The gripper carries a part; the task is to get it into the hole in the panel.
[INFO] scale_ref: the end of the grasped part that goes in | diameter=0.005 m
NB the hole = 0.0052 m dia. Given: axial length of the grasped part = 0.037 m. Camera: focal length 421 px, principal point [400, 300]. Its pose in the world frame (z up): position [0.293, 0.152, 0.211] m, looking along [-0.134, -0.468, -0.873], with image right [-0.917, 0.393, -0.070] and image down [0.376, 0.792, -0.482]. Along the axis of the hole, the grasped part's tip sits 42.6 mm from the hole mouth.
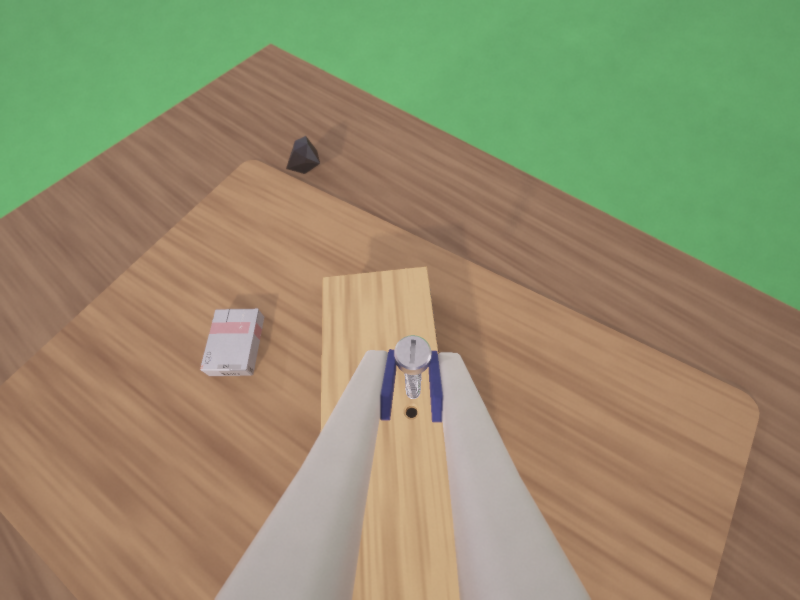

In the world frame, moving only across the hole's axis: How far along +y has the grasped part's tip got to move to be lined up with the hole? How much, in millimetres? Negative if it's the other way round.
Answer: -5.0

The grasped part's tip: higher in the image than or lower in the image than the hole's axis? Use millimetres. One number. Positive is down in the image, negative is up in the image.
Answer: 4.3

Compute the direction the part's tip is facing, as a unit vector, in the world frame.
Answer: [0.03, -0.03, -1.00]

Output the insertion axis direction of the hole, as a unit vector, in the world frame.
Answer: [0.00, 0.00, -1.00]

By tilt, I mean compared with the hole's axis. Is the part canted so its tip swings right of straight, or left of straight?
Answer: Left

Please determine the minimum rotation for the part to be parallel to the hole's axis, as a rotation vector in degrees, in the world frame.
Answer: [2, 2, 0]

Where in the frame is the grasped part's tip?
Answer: [413, 392]

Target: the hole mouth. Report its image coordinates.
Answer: [411, 411]

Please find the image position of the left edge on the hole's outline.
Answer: [405, 411]

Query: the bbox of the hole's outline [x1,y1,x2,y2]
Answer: [405, 405, 417, 417]

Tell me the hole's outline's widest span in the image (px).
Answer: 12 px

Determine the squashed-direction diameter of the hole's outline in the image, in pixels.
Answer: 12 px

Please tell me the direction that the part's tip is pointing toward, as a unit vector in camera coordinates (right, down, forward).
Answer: [0.03, 0.47, 0.88]

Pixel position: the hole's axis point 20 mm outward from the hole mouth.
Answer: [409, 398]

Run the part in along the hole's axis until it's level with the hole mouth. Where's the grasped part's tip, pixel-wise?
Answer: [417, 421]

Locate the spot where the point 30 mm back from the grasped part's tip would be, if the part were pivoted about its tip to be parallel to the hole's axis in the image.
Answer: [408, 359]
